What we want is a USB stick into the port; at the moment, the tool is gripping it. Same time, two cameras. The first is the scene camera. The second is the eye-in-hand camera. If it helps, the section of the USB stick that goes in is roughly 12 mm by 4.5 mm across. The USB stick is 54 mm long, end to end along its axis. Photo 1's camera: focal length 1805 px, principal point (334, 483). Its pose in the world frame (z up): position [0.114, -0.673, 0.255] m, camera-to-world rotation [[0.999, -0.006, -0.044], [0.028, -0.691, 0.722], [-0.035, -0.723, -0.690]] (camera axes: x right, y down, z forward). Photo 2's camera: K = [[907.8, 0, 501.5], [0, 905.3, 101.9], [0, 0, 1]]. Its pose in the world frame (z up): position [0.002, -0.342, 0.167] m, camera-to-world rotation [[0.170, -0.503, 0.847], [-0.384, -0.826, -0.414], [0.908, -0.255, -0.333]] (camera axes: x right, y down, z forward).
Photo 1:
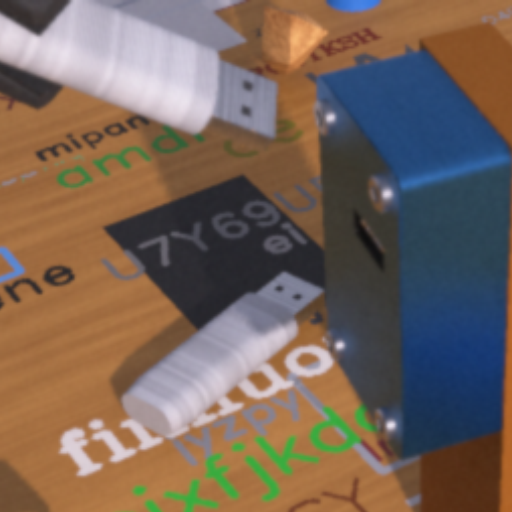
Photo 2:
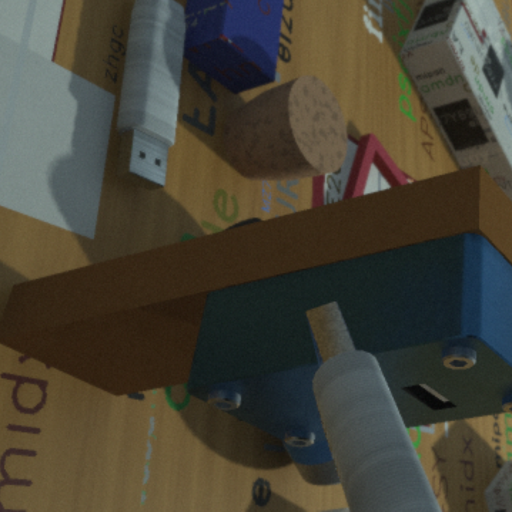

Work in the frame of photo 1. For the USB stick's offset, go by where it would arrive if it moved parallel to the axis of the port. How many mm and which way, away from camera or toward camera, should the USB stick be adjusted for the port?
27 mm toward the camera.
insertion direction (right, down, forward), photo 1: [0.93, -0.28, 0.24]
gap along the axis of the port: 3 mm
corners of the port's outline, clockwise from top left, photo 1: (353, 206), (383, 249), (384, 274), (354, 231)
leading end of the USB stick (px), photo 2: (328, 336)
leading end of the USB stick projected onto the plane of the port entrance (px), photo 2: (330, 316)
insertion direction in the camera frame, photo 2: [0.00, -0.79, 0.61]
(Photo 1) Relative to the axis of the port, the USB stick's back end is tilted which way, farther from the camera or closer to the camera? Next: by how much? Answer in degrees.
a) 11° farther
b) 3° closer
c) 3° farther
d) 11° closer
d
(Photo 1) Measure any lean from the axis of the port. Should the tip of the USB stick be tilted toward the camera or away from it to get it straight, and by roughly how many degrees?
Toward the camera, 11°
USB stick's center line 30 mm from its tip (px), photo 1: (105, 52)
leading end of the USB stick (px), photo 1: (270, 118)
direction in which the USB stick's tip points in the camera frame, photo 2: [-0.39, -0.43, 0.82]
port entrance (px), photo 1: (368, 240)
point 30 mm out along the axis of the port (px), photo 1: (184, 289)
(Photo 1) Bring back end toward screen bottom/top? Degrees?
Toward screen bottom, 32°
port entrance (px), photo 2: (429, 397)
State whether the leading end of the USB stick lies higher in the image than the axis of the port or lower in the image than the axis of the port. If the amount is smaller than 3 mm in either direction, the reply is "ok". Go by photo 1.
higher
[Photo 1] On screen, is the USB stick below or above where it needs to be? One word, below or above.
above
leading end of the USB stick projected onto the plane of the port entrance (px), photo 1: (288, 113)
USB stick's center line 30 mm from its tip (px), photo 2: (389, 500)
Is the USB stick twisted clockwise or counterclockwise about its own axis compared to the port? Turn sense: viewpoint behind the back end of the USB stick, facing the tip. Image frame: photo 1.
clockwise
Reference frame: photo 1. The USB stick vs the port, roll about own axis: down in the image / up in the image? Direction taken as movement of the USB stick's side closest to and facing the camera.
down
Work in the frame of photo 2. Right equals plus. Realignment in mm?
17 mm
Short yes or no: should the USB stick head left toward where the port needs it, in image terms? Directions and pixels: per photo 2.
No
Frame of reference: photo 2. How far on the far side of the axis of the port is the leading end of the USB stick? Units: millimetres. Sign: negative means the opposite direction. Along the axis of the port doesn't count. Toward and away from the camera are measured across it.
-31
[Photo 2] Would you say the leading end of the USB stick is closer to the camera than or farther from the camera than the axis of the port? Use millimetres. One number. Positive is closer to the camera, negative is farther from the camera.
31
